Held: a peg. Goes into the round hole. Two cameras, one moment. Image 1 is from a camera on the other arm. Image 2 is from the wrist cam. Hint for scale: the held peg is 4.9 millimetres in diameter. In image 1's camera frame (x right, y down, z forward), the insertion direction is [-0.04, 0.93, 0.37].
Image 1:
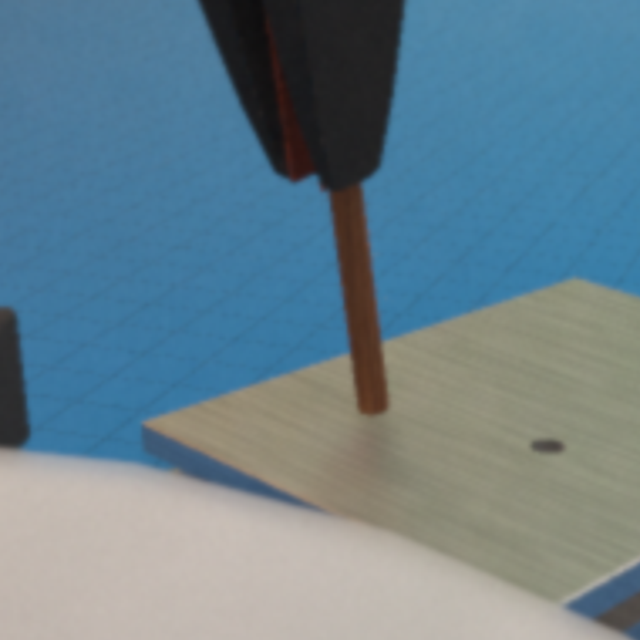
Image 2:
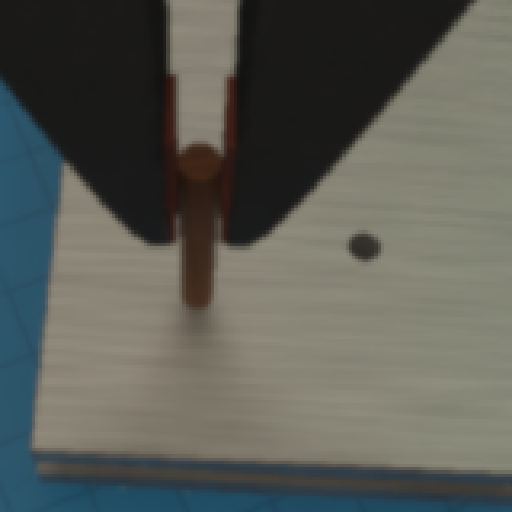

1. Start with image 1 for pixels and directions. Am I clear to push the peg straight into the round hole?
Not yet. Swing the peg's back end 6 degrees to the right and 7 degrees away from the viewer, pivoting on its bottom. Move the peg 26.3 mm to the right and 9.6 mm toward the viewer. Then slide it straight in.
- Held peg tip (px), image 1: (373, 407)
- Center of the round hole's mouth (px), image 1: (548, 446)
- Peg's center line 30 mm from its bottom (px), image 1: (350, 226)
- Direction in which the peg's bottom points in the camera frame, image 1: [0.06, 0.88, 0.48]
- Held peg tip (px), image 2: (197, 294)
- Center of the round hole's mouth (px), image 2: (364, 247)
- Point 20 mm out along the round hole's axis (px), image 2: (383, 177)
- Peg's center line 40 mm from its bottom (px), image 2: (199, 186)
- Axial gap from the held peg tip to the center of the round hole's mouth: 1.7 mm
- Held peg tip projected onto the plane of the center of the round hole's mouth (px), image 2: (197, 299)
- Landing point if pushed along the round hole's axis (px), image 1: (373, 417)

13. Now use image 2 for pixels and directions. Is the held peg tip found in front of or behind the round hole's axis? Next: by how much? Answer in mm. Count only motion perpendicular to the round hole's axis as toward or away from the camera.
In front, 13.9 mm

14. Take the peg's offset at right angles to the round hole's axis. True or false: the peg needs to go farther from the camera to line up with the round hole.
True
